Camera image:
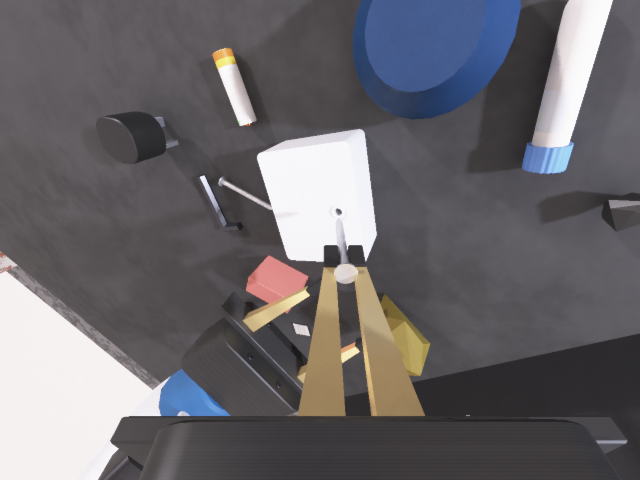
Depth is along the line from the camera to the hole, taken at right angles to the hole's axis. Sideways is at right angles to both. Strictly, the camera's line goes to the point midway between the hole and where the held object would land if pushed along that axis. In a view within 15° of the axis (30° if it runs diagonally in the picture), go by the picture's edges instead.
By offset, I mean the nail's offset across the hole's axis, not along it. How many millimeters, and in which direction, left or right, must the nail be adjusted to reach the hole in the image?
2.6 mm, left
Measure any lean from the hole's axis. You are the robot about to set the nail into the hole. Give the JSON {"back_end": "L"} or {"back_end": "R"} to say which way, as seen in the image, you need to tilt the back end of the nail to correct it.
{"back_end": "L"}
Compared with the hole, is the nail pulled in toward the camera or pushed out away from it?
Pulled in
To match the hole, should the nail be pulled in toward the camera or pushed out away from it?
Pushed out
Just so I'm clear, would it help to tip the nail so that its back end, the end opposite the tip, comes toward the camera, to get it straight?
No
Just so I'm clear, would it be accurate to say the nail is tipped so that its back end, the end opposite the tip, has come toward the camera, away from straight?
Yes
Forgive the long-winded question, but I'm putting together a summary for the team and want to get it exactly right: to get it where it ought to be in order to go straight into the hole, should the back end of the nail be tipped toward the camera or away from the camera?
Away
